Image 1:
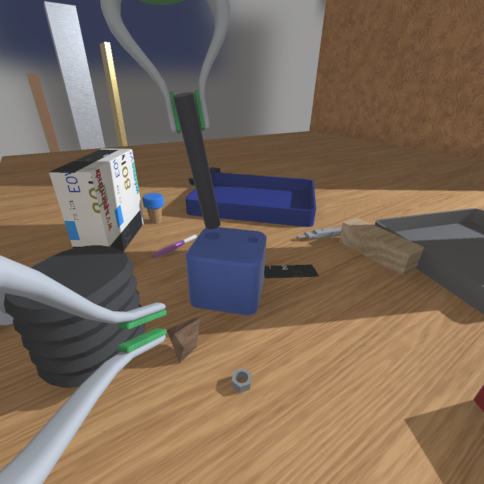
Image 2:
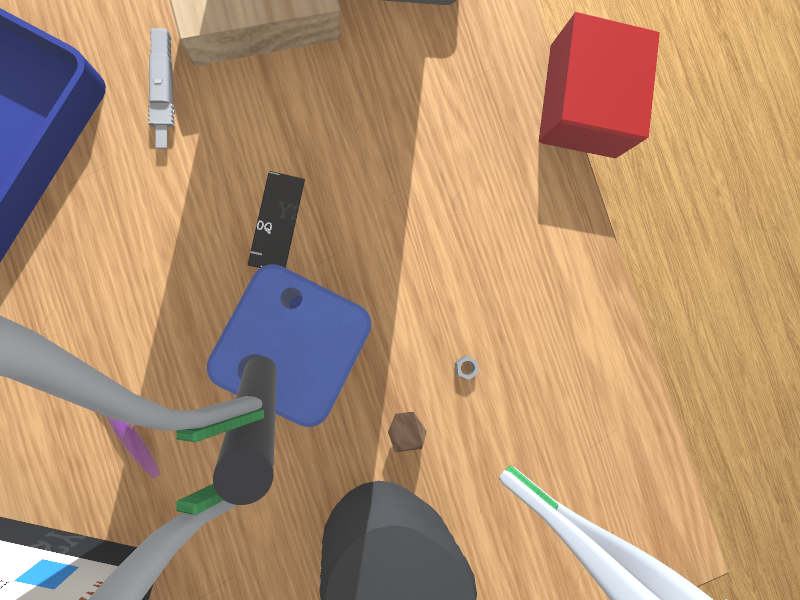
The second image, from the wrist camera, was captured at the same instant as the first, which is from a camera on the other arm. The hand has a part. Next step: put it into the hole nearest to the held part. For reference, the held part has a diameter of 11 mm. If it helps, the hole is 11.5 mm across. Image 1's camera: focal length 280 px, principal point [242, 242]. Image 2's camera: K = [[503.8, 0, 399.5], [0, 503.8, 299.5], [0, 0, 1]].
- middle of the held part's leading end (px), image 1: [212, 224]
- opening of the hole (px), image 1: [212, 235]
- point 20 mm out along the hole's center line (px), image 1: [211, 210]
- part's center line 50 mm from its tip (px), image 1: [196, 154]
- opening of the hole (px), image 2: [253, 369]
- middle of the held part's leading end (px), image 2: [260, 371]
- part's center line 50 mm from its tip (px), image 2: [252, 420]
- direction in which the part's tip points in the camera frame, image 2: [-0.23, -0.11, 0.97]
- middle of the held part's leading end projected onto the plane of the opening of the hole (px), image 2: [264, 369]
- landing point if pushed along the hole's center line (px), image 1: [213, 238]
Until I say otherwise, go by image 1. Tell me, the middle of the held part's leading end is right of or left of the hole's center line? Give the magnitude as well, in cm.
right, 0.1 cm
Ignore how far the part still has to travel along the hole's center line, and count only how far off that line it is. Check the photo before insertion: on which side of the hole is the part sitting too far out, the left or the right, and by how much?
The right, 1 mm
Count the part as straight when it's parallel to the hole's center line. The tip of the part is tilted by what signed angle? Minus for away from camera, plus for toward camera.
-8°
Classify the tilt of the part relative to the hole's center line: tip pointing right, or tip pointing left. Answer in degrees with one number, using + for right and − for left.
+9
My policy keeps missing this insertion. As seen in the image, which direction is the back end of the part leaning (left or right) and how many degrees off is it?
Left, 9 degrees
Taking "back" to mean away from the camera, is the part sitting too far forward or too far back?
too far forward
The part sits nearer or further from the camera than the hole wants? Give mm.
Nearer, 4 mm.
